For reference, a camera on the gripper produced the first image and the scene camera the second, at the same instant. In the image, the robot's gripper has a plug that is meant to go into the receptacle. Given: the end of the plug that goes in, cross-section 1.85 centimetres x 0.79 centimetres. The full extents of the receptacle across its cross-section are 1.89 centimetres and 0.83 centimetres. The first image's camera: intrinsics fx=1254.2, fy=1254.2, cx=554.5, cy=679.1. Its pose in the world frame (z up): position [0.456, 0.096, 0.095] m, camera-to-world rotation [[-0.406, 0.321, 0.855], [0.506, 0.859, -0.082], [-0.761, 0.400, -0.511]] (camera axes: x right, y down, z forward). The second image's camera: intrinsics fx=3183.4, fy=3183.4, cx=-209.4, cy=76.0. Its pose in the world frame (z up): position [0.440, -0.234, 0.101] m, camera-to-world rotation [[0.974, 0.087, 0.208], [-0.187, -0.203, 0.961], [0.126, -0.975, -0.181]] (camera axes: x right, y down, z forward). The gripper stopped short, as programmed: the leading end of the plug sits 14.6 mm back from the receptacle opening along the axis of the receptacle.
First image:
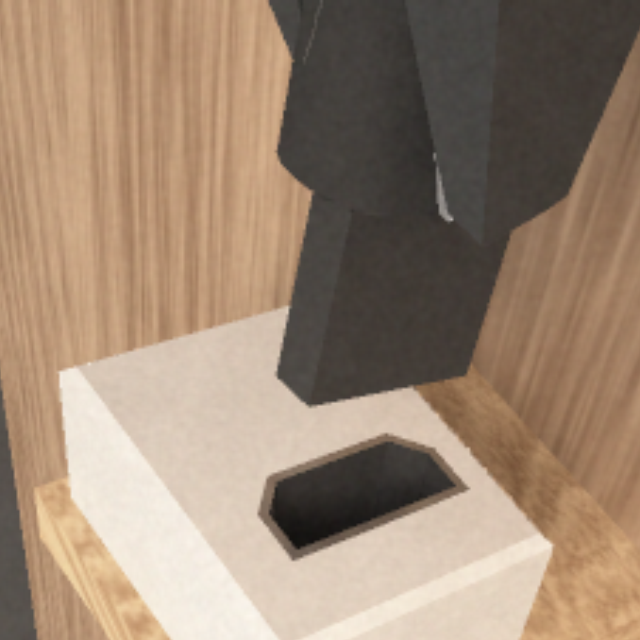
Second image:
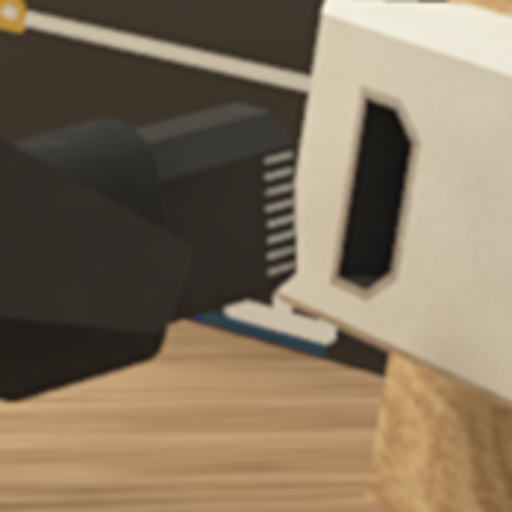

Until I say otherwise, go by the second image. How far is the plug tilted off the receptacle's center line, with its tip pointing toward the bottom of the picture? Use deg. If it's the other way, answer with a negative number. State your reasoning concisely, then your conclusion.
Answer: Tip at (269, 200)
10 mm back along its center line: (191, 222)
If it were straight, that would be at (185, 199)
The difference has a component of 22.4 px toward the bottom of the picture
At about 10.41 px/mm, that's 22.4 / 10.41 = 2.2 mm
Its tail end leans asin(2.2 / 10) = 13° that way, so its tip points toward the top of the picture
Answer: -13
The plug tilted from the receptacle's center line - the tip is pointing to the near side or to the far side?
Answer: Far side
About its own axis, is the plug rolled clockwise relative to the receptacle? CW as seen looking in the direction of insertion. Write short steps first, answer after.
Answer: Across its tip, its midline runs from (266, 108) to (272, 290)
Matched to the receptacle, that would run from (269, 109) to (269, 289)
So it's rolled about 3° counterclockwise
Answer: No
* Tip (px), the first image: (364, 368)
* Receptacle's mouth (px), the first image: (356, 488)
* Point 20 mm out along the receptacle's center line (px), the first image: (382, 332)
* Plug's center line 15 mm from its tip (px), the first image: (403, 212)
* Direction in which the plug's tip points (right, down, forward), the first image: [-0.31, 0.70, 0.64]
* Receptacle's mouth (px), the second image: (376, 198)
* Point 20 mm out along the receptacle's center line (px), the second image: (214, 197)
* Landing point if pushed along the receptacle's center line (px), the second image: (386, 200)
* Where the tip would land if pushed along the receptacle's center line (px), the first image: (347, 478)
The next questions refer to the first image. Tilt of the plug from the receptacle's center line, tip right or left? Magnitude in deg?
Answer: 4 degrees left
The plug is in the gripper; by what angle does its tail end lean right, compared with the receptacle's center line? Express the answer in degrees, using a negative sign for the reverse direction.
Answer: 4
